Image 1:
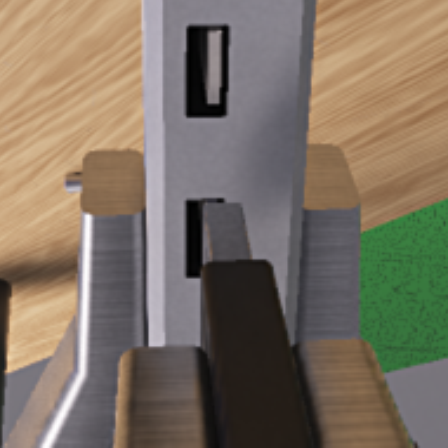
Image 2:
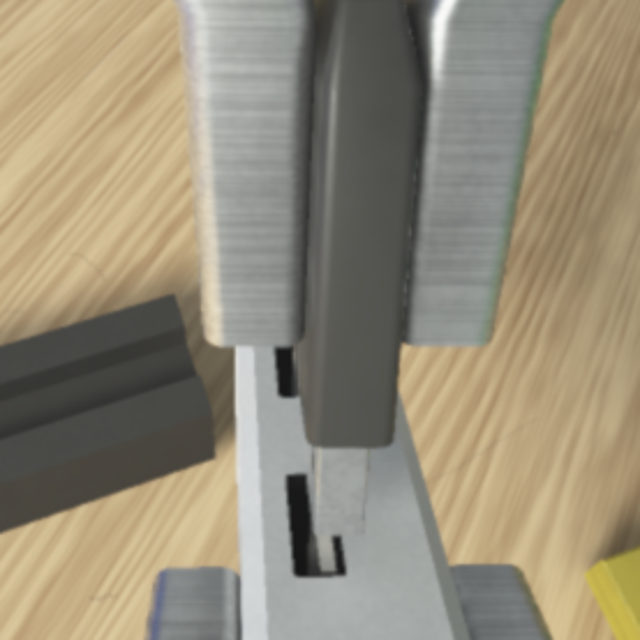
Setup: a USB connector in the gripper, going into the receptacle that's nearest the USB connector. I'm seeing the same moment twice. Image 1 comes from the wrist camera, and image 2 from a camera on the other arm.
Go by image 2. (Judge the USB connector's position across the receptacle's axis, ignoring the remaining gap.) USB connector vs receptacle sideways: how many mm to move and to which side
1.5 mm, left

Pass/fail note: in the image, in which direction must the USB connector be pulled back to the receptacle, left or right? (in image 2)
Left

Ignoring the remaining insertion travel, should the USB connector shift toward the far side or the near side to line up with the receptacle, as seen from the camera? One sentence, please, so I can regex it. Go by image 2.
It should shift toward the near side.

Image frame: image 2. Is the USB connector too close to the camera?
No.

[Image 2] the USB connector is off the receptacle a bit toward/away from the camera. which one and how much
away, 1.9 mm

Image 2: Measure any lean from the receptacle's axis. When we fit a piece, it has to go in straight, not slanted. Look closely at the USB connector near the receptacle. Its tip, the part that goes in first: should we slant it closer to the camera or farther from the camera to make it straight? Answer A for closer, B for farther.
B
